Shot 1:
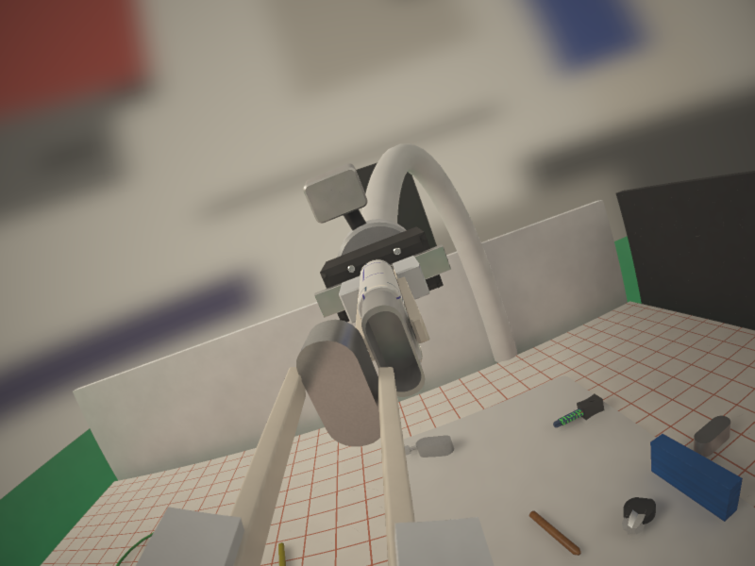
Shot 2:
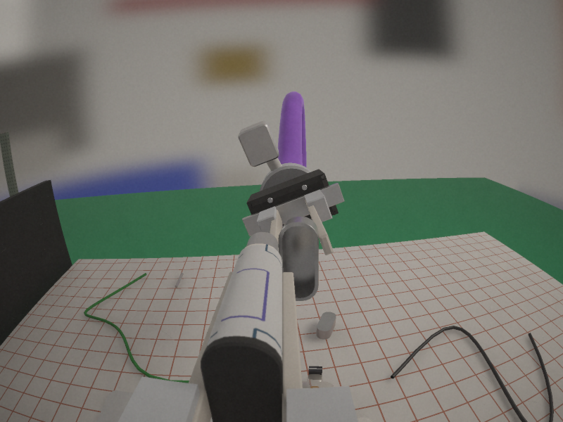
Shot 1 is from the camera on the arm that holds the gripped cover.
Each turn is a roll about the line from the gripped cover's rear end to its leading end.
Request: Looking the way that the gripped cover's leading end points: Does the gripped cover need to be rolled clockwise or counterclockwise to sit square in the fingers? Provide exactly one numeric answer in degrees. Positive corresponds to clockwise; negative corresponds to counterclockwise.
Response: 19

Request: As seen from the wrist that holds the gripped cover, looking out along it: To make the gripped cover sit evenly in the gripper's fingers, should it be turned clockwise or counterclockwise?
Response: clockwise

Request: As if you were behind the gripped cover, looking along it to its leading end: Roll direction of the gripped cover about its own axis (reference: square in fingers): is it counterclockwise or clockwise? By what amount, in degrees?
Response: counterclockwise, 19°
